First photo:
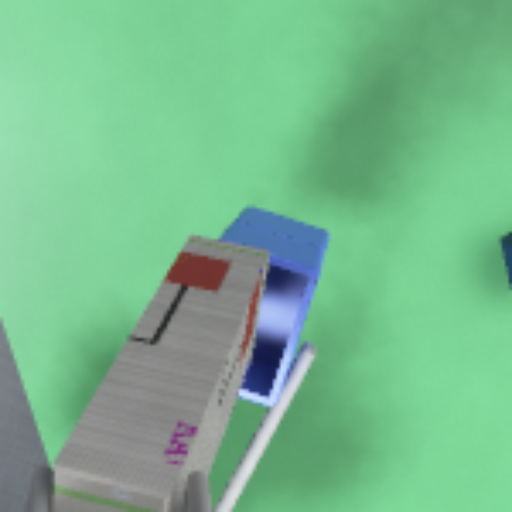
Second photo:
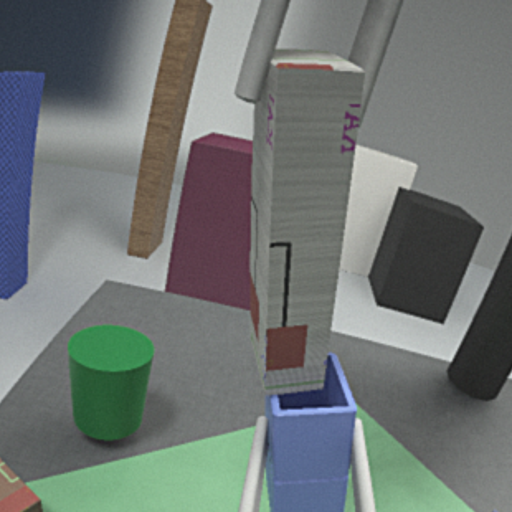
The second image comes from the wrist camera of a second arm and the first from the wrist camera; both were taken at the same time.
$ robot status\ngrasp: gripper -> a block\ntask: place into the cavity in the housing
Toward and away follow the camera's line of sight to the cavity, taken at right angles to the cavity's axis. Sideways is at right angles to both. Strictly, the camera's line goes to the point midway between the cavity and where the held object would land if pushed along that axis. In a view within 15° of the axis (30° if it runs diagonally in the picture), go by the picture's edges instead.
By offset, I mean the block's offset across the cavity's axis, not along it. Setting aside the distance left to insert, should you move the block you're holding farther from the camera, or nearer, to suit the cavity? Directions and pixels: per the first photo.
Farther
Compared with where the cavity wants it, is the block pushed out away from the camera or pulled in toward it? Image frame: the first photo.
Pulled in
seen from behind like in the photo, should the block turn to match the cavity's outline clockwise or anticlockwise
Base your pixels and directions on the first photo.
clockwise
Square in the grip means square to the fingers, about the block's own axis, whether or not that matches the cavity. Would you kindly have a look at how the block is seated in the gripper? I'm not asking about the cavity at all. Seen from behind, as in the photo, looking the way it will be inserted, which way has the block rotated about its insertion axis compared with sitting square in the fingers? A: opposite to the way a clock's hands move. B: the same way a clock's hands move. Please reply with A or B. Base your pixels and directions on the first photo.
B
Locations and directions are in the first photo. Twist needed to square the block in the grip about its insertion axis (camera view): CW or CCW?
CCW
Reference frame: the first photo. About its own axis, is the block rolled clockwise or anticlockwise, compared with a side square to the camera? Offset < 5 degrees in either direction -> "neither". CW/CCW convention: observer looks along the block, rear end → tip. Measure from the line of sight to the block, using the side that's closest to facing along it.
Anticlockwise
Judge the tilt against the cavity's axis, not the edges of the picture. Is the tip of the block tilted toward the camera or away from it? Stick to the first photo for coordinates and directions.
toward
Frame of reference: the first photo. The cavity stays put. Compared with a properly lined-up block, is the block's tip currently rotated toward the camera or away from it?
The tip is rotated 12° toward the camera.
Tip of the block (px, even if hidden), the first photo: (222, 297)
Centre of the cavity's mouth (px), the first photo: (246, 324)
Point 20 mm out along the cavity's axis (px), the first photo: (234, 348)
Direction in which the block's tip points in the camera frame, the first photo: [0.27, -0.53, 0.80]
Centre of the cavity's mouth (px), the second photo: (307, 380)
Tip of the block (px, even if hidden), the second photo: (284, 362)
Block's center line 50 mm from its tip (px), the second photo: (294, 212)
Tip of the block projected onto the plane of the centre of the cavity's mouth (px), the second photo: (284, 372)
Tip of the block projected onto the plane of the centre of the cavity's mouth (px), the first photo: (224, 293)
